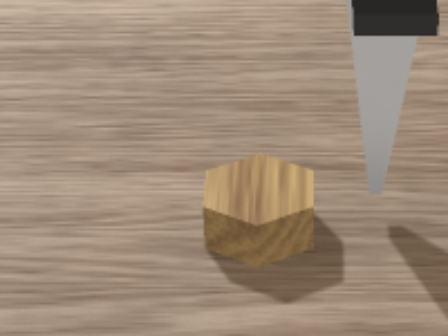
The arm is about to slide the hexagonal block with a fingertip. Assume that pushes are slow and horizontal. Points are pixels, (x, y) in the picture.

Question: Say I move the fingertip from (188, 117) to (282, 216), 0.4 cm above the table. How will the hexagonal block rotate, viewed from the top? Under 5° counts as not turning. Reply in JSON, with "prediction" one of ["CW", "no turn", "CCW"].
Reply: {"prediction": "CW"}
